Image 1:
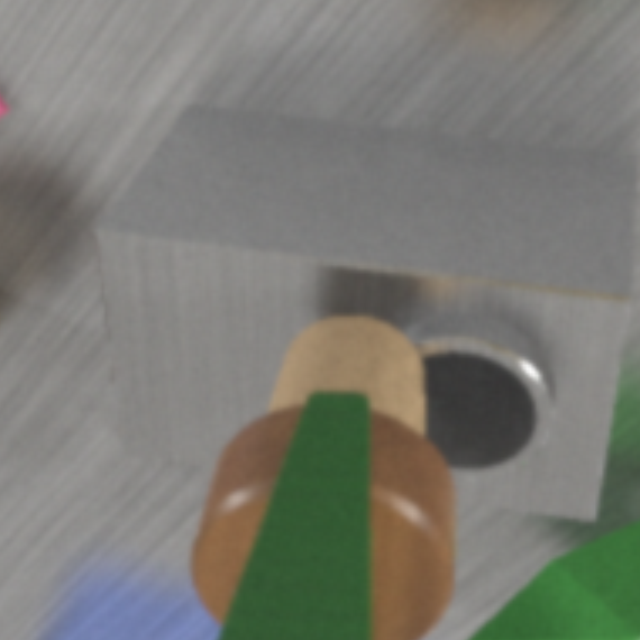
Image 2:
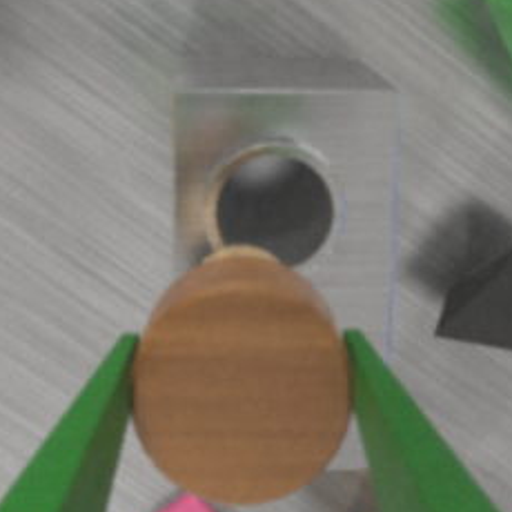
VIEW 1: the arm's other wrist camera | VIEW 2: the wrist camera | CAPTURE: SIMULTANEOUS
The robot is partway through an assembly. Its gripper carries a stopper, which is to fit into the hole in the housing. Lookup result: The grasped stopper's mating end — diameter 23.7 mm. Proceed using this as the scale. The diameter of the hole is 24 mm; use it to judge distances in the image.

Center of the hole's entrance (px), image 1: (461, 412)
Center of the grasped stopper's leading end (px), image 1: (353, 374)
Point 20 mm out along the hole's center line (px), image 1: (443, 498)
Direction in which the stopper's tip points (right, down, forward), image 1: [0.02, -0.53, 0.85]
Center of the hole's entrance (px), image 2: (274, 213)
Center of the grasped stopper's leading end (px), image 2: (241, 300)
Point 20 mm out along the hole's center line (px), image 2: (284, 250)
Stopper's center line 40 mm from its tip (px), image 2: (241, 383)
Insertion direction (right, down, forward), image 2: [-0.06, -0.12, 0.99]
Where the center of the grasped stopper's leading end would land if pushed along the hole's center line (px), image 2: (240, 294)
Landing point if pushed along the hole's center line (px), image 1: (356, 365)
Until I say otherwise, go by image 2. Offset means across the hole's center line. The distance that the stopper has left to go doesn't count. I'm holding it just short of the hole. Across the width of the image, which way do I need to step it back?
To the right.
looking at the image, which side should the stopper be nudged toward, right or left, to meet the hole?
right
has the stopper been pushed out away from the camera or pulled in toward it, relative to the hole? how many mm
pushed out away from the camera, 16 mm
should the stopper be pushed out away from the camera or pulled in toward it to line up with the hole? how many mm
pulled in toward the camera, 16 mm
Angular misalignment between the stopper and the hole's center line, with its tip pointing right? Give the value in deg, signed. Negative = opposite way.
1
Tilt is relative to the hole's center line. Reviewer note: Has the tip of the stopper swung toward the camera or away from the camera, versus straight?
The tip has swung 7° away from the camera.
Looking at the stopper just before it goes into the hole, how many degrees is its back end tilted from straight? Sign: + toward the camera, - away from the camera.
+7°
